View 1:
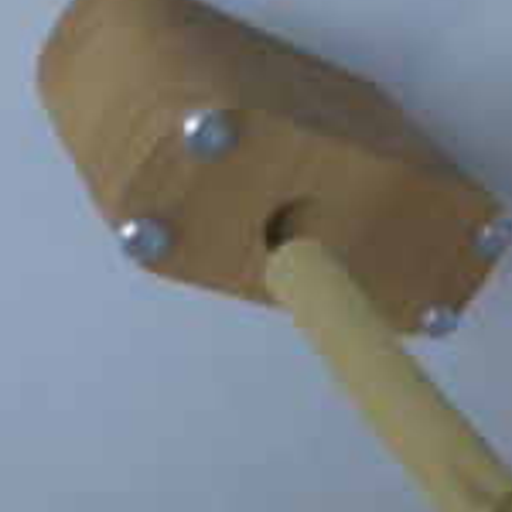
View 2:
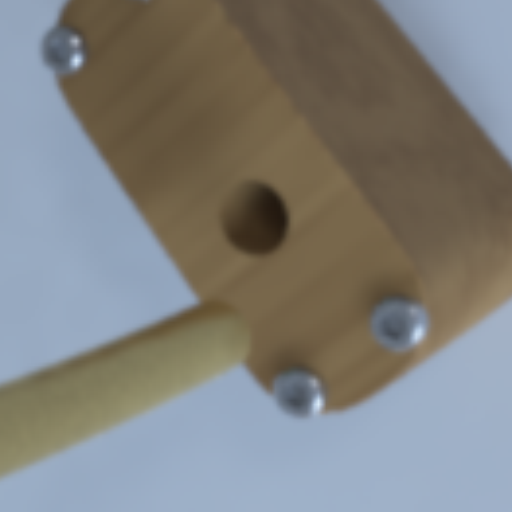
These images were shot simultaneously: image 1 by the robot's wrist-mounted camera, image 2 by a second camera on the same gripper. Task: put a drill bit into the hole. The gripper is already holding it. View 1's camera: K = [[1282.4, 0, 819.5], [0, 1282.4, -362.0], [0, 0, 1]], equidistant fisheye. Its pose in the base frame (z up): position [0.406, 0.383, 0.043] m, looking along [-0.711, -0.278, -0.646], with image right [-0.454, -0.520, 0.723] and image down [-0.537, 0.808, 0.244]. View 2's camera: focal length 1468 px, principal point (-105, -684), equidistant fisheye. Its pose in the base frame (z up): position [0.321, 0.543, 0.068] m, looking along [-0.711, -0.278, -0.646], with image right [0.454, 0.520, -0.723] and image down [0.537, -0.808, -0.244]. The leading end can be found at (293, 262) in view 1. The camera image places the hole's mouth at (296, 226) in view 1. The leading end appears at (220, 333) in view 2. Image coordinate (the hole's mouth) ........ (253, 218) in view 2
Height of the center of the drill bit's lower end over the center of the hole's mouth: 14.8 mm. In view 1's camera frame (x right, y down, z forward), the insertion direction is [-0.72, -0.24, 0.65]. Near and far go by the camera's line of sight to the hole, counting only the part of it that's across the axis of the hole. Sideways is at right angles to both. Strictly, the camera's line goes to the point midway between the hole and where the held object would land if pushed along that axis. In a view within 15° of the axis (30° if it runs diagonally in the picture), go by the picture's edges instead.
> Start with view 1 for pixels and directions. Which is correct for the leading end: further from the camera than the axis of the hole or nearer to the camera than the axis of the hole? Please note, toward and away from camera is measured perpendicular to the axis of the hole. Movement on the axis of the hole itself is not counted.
nearer

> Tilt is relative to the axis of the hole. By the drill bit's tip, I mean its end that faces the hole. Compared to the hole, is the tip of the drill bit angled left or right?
Right.

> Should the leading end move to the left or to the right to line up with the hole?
right

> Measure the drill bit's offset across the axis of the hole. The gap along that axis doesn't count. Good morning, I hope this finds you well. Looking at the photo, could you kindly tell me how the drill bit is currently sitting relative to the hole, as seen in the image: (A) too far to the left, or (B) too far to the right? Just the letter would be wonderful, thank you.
A
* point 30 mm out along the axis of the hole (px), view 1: (416, 368)
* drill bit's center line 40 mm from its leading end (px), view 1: (479, 496)
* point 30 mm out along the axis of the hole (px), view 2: (92, 280)
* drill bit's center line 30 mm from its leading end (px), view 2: (44, 412)
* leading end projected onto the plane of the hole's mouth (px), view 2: (292, 298)
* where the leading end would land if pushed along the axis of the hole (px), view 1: (241, 192)

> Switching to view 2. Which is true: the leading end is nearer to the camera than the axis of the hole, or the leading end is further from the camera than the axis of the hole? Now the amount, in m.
nearer, 0.0002 m
